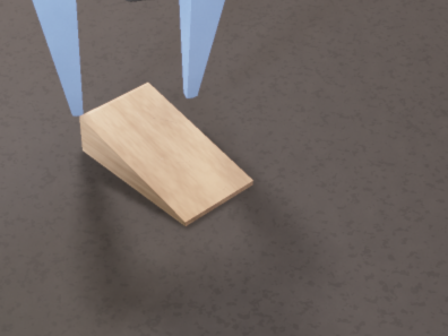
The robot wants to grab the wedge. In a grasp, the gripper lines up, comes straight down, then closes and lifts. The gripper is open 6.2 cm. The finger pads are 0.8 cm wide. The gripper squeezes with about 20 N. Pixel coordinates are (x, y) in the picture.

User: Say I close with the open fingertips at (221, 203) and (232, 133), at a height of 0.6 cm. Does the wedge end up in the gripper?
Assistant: No.
